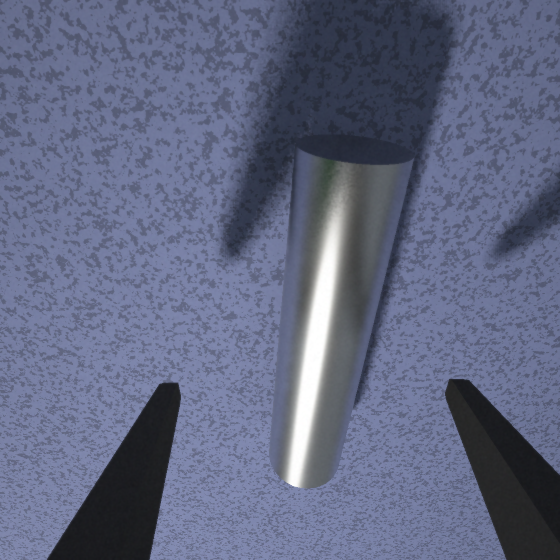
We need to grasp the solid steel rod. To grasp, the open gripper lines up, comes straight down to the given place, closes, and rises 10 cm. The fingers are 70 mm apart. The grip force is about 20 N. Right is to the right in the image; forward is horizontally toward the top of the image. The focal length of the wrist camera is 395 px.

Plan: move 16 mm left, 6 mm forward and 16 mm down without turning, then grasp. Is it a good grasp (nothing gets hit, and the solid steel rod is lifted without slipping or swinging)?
Yes.

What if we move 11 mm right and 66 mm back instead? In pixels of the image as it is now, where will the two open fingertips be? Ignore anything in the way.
(237, 520) and (436, 517)

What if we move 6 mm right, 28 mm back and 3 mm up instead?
(211, 463) and (450, 459)

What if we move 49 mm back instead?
(200, 494) and (413, 491)

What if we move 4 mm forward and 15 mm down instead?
(188, 340) and (430, 338)

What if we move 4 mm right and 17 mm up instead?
(184, 447) and (494, 443)
